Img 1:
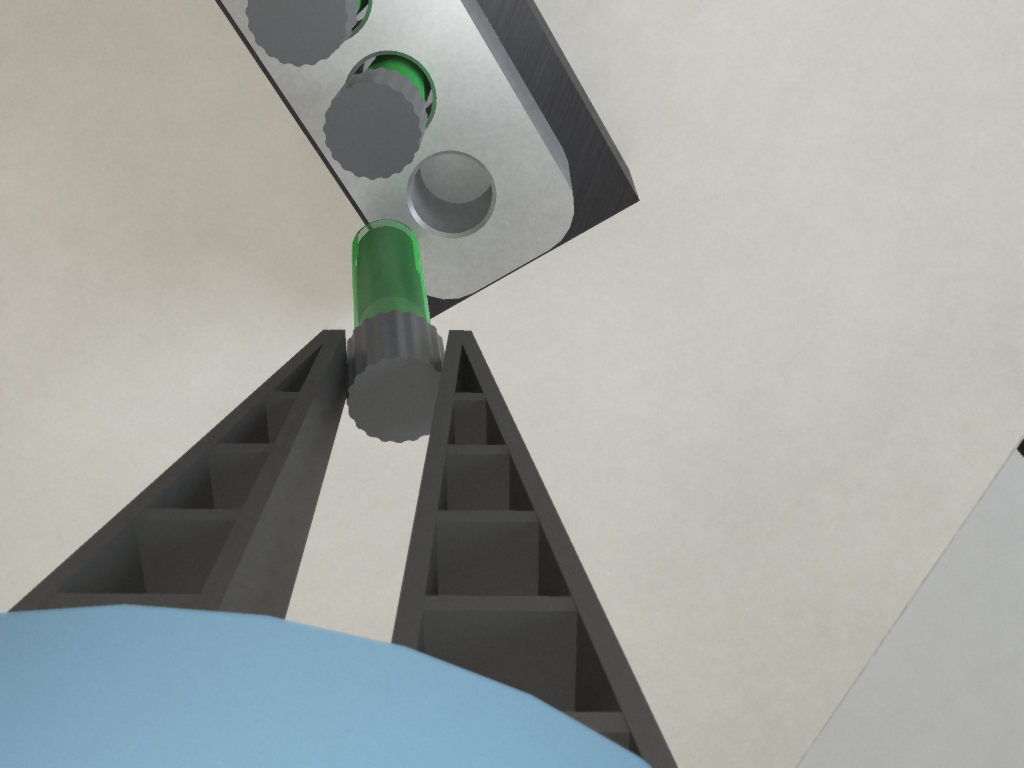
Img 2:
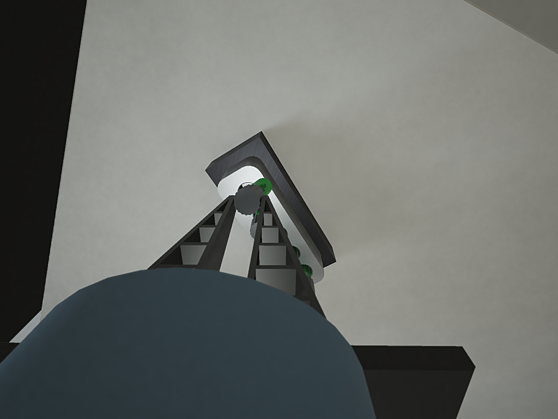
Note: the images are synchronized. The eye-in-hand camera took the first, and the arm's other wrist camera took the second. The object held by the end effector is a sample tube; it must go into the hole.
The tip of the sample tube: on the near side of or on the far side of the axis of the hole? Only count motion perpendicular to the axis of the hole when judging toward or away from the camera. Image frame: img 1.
Far side
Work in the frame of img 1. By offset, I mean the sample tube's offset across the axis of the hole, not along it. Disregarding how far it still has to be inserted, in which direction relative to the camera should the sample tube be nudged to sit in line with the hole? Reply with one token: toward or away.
toward
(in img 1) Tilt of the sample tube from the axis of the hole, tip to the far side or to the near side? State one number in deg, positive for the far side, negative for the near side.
-7
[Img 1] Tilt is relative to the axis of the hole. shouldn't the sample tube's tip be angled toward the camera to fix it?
no
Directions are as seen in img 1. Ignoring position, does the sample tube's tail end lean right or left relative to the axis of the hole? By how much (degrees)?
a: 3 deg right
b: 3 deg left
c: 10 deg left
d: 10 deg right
d
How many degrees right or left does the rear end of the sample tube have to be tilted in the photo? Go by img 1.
10° left.
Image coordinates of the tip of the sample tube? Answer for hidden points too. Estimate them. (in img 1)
[385, 247]
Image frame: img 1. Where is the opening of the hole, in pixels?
[451, 195]
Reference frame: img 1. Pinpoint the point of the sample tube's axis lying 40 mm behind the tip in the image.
[397, 377]
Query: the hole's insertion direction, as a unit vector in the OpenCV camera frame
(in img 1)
[0.01, -0.41, 0.91]
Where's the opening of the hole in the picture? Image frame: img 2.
[248, 192]
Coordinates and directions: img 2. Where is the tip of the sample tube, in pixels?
[263, 186]
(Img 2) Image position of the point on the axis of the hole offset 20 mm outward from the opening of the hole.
[245, 204]
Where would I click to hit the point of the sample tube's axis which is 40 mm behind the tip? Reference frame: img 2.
[249, 199]
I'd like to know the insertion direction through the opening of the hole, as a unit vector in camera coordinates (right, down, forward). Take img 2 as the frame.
[0.01, -0.41, 0.91]
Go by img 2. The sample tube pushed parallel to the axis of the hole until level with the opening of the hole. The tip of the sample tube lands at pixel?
[264, 182]
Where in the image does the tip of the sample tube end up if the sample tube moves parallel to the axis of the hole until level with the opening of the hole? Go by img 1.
[389, 235]
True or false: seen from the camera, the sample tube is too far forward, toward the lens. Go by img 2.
True
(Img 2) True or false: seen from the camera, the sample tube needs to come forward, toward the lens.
False
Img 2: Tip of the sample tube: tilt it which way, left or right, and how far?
10° to the left
